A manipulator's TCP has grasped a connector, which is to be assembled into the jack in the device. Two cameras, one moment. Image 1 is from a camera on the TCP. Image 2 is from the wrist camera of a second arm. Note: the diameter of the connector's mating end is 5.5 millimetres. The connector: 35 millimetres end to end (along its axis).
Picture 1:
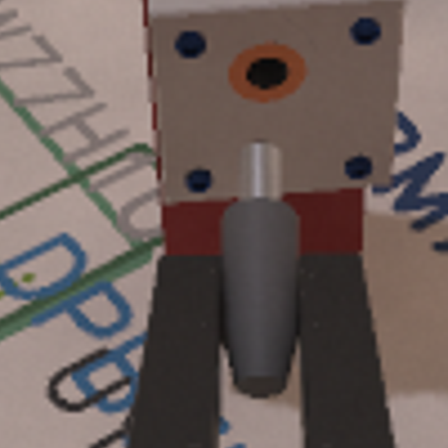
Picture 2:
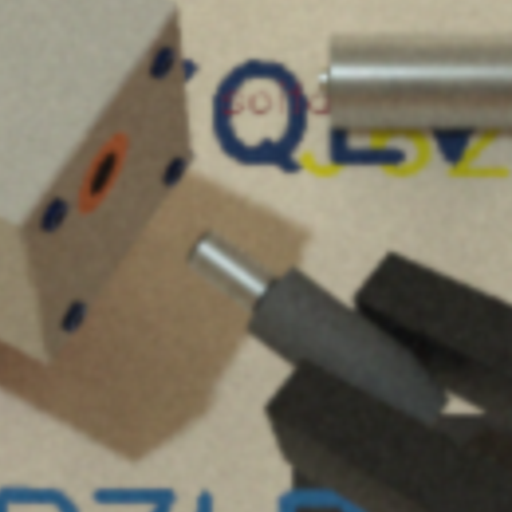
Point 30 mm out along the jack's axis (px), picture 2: (315, 283)
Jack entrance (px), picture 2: (102, 173)
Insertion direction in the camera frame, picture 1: [-0.11, -0.72, 0.69]
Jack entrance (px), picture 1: (267, 73)
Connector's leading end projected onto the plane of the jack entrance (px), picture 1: (249, 73)
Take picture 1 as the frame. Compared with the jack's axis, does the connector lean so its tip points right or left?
Right
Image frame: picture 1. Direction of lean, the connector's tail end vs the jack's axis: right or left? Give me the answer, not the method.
Left
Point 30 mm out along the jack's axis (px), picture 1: (291, 230)
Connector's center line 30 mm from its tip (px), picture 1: (260, 347)
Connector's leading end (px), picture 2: (196, 244)
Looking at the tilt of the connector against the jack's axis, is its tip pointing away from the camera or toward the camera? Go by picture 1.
Toward
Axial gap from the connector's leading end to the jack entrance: 15.1 mm
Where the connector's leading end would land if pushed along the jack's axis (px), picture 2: (91, 189)
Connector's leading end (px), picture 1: (259, 149)
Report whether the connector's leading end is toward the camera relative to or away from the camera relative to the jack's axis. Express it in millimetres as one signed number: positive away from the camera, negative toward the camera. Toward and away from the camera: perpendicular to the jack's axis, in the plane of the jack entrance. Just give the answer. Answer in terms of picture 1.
-0.4
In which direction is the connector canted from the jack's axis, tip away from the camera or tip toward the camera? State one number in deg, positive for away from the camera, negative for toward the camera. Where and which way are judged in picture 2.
-7
